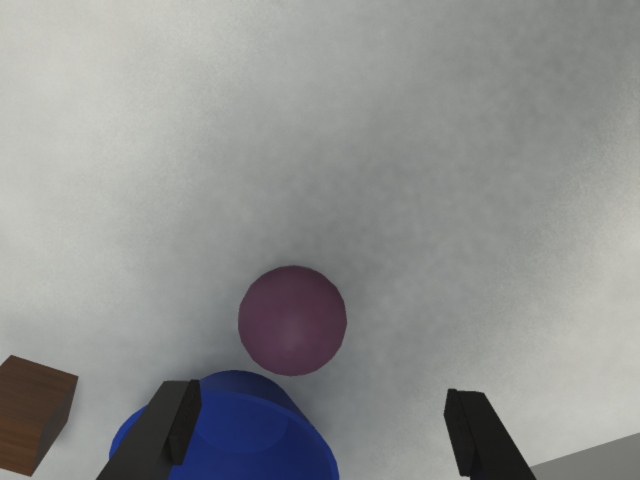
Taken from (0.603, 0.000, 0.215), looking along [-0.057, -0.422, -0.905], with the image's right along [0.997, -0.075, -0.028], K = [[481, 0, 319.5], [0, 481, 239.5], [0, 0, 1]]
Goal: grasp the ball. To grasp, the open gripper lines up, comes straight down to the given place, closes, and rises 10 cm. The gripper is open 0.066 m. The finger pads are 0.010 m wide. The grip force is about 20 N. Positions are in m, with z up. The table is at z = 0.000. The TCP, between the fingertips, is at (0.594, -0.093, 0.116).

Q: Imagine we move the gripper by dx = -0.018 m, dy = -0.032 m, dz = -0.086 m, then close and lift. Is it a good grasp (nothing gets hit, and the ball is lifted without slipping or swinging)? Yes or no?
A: Yes

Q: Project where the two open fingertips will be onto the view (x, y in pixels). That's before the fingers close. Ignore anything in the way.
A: (221, 315) and (363, 320)

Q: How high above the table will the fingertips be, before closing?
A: 0.029 m

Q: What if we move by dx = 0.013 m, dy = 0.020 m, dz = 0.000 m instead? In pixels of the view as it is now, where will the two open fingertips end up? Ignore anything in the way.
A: (236, 330) and (499, 339)
